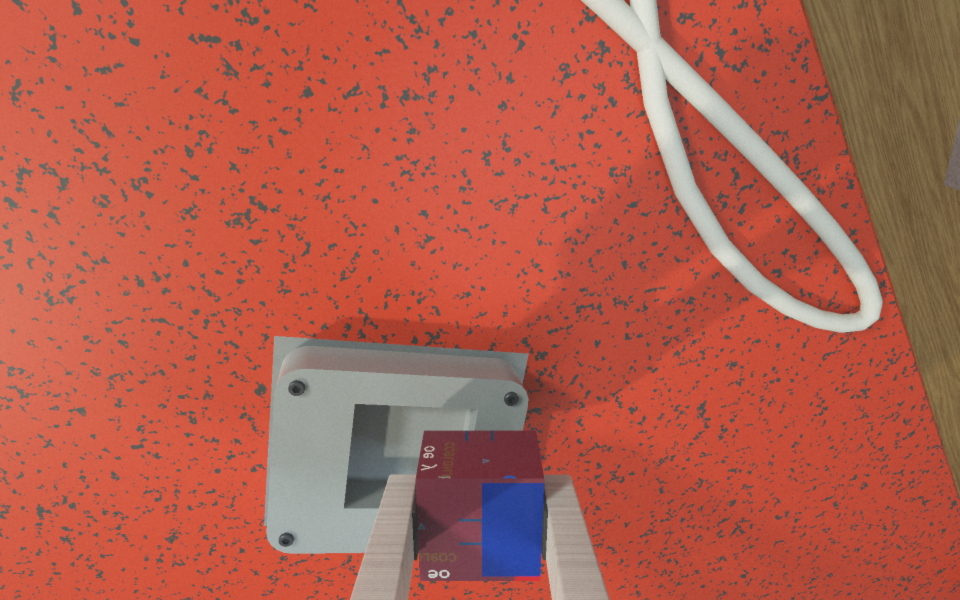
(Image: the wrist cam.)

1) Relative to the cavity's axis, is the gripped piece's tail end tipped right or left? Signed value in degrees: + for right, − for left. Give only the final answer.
-10

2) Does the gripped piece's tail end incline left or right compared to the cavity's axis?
Left

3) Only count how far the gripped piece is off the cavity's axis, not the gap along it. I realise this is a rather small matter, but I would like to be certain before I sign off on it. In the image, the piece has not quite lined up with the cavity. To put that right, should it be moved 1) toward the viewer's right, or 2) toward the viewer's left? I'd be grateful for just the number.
2

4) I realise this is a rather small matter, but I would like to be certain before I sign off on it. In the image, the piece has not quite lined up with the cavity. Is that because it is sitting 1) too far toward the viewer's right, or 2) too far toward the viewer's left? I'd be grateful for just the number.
1

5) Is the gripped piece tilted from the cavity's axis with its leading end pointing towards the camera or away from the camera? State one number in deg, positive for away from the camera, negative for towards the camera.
+4

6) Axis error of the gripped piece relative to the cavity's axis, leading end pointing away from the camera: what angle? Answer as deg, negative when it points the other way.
+4

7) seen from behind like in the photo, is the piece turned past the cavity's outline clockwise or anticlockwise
anticlockwise

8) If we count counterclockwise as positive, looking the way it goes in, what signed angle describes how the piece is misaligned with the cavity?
9°

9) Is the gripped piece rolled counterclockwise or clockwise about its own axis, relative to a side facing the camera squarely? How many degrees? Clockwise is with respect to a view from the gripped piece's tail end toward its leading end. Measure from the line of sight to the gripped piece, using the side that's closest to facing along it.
0°

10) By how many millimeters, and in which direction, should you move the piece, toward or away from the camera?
4 mm toward the camera

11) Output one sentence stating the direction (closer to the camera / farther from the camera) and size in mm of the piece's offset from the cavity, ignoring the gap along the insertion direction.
The piece is 4 mm farther from the camera.

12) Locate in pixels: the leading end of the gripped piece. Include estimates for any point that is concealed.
[480, 478]

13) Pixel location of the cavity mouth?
[410, 459]

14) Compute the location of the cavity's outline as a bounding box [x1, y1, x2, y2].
[343, 403, 478, 508]

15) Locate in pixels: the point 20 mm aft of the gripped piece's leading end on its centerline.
[480, 528]

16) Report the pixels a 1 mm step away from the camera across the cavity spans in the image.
2.9

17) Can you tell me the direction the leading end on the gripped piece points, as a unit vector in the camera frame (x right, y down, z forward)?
[0.00, -0.32, 0.95]

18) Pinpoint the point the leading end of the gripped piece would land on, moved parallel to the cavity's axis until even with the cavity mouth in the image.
[473, 455]
